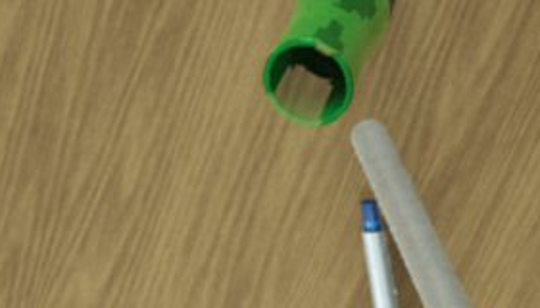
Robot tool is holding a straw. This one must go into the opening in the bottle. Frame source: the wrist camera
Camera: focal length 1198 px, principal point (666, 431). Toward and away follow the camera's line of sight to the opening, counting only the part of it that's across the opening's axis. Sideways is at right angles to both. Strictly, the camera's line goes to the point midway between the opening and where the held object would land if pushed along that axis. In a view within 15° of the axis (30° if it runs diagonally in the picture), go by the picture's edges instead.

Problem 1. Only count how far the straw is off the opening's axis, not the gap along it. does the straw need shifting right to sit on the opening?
no

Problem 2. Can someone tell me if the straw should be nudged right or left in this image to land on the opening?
It should be nudged left.

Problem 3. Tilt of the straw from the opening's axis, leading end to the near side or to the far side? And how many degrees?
Near side, 5 degrees

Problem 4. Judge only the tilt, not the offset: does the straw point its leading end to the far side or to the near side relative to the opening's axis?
Near side

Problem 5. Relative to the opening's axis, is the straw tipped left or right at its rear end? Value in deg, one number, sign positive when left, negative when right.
-22

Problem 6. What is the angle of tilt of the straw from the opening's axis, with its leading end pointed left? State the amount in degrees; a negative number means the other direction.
22

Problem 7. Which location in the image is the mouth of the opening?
(307, 83)

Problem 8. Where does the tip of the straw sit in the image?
(369, 135)

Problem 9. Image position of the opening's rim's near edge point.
(320, 48)

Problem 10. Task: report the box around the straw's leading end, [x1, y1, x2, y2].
[350, 119, 387, 151]

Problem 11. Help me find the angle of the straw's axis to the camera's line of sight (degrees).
33 degrees

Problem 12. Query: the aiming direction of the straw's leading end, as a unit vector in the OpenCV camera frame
[-0.40, -0.67, 0.63]

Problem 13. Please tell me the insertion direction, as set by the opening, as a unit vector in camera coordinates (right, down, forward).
[-0.12, -0.52, 0.85]

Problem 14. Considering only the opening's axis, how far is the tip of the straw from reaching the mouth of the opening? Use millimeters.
19.3 mm

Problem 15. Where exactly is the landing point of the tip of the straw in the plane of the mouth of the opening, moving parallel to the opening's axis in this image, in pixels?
(377, 106)

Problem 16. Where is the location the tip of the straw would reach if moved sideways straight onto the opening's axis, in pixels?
(294, 112)
